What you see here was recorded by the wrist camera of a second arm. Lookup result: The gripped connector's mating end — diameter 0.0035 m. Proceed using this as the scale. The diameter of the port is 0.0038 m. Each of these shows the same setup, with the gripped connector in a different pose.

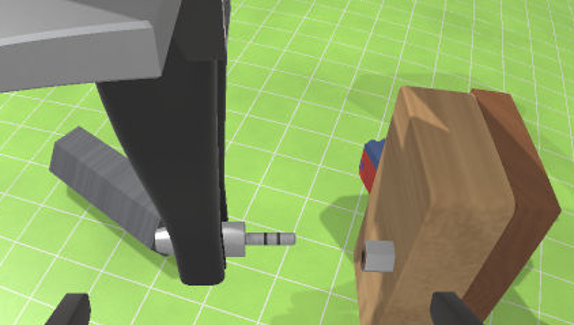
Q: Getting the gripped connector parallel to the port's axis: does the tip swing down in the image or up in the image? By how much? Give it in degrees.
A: Down, 2 degrees
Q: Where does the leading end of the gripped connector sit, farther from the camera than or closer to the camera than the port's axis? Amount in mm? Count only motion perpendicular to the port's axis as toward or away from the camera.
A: Farther, 0.7 mm
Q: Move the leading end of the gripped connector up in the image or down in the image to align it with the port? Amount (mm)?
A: Down, 4.1 mm
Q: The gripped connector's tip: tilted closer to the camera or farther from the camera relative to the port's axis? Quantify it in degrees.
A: Closer, 3 degrees
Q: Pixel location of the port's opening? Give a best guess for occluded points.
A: [363, 256]
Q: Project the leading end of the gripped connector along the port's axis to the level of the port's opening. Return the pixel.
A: [363, 241]

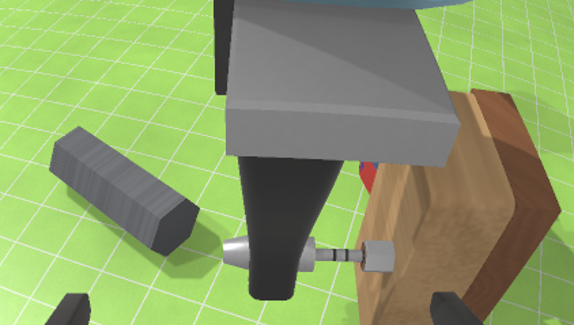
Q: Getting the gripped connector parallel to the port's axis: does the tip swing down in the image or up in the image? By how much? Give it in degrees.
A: 0 degrees
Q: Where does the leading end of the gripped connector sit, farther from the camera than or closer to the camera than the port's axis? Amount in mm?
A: 0.0 mm
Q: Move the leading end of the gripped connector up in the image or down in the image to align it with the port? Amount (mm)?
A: 0.0 mm
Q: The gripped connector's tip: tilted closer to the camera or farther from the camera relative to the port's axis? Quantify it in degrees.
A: 0 degrees
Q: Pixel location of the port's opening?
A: [363, 256]
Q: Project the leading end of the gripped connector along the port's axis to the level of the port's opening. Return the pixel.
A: [363, 256]

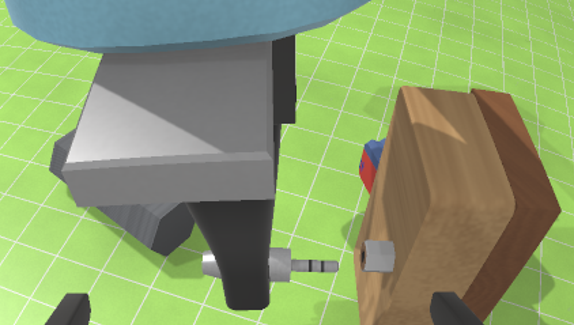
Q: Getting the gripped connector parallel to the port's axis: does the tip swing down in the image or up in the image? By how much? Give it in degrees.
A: 0 degrees
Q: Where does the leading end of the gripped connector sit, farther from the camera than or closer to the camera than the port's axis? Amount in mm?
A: Farther, 5.0 mm
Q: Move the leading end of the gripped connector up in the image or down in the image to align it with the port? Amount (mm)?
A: Up, 3.3 mm
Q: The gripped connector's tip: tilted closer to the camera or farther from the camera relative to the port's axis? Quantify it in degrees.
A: 0 degrees
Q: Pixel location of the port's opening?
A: [363, 256]
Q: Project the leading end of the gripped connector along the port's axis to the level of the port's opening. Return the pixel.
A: [359, 267]

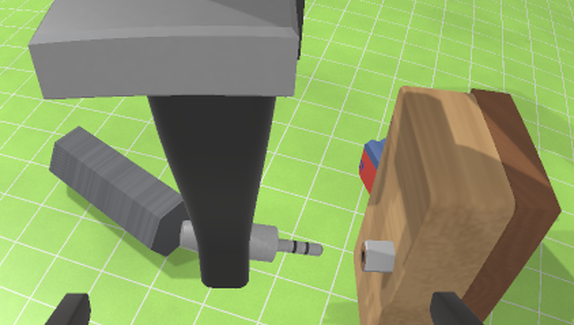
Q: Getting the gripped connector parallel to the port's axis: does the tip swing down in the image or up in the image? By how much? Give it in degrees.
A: Up, 5 degrees
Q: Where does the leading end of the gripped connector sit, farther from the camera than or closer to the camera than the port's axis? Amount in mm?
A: Closer, 0.4 mm
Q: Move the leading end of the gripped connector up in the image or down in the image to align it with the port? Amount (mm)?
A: Down, 1.1 mm
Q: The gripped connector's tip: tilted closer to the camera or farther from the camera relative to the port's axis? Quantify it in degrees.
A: Farther, 13 degrees
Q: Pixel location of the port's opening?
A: [363, 256]
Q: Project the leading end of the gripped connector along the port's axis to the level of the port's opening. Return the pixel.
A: [363, 251]

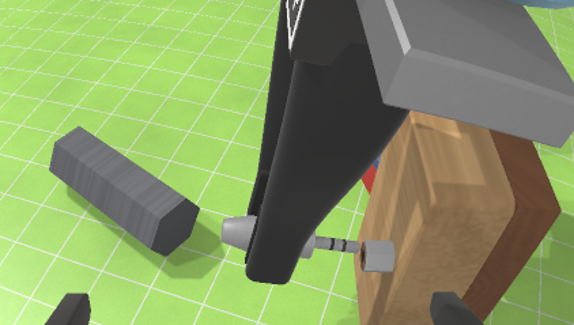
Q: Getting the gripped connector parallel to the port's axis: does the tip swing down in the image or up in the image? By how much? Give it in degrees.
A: Up, 5 degrees
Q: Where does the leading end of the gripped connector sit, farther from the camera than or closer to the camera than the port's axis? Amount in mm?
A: Farther, 1.7 mm
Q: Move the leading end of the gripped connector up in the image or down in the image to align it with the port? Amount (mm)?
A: Down, 2.3 mm
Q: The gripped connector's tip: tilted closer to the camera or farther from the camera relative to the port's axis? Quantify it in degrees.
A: Farther, 7 degrees
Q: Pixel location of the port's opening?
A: [363, 256]
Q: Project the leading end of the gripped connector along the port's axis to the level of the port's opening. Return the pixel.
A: [362, 247]

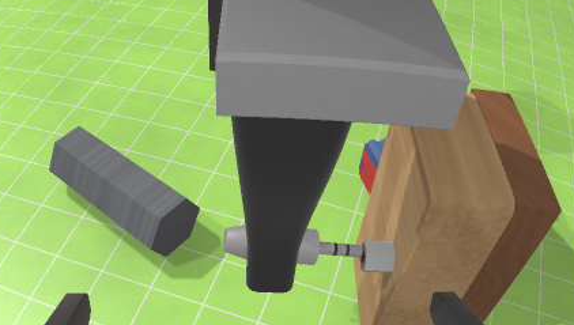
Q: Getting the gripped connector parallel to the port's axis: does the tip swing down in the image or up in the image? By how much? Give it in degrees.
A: Up, 3 degrees
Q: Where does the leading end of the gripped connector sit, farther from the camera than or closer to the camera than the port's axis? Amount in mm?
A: Farther, 0.7 mm
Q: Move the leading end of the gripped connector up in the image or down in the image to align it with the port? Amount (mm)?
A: Down, 1.2 mm
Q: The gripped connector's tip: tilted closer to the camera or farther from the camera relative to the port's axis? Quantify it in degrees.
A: Farther, 10 degrees
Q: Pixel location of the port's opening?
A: [363, 256]
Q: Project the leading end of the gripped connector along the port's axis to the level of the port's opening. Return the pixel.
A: [362, 251]

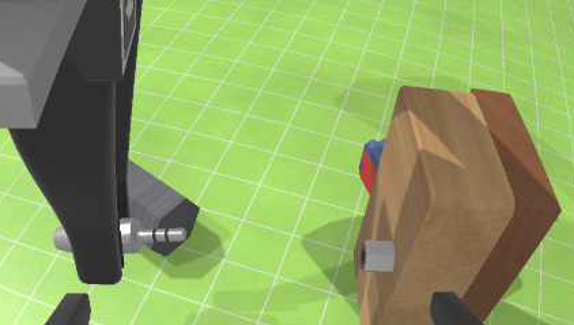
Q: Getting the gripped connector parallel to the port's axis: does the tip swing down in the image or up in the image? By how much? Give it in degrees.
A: Down, 3 degrees
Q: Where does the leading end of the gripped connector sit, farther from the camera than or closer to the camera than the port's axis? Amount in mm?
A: Closer, 4.4 mm
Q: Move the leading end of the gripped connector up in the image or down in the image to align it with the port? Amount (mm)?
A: Down, 4.4 mm
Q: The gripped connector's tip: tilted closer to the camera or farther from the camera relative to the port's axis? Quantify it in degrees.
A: Closer, 11 degrees
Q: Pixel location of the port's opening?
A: [363, 256]
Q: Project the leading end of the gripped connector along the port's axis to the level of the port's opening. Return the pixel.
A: [367, 240]

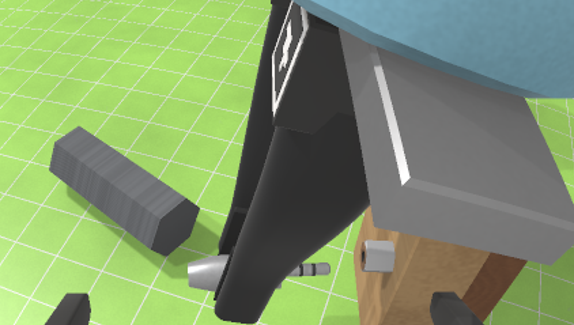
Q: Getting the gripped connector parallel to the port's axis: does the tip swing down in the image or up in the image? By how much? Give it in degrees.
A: Down, 4 degrees
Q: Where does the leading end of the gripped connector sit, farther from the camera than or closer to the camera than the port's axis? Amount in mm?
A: Closer, 0.9 mm
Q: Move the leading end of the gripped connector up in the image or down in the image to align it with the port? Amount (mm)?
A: Up, 3.8 mm
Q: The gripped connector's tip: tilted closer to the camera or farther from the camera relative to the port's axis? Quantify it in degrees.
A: Farther, 5 degrees
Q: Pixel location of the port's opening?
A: [363, 256]
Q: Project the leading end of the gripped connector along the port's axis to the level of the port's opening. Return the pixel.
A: [363, 269]
